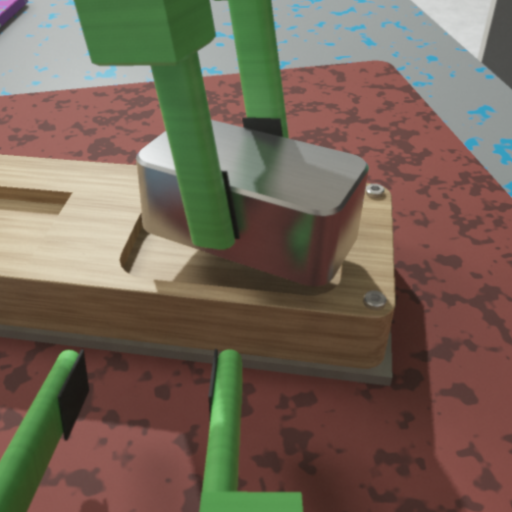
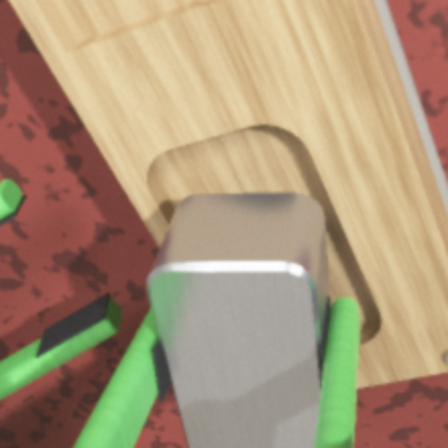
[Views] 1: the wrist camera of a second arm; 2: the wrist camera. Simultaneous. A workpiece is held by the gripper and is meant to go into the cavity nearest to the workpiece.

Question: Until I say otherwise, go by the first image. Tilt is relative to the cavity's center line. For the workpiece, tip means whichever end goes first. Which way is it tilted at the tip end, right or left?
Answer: left
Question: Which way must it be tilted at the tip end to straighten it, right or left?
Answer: right
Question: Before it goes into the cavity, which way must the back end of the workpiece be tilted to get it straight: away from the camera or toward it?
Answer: The back end must be tilted 1.8° toward the camera.
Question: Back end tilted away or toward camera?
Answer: away
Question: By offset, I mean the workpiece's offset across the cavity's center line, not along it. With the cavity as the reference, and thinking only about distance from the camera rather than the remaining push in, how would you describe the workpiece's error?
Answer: Closer to the camera than the target
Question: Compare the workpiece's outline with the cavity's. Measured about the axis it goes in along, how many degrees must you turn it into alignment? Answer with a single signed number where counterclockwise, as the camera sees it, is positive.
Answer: +17.4 degrees
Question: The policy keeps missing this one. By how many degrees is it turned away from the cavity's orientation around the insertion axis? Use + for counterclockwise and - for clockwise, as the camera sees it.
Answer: -17.4°
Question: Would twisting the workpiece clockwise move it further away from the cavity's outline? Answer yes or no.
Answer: Yes
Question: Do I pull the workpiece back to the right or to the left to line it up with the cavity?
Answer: left
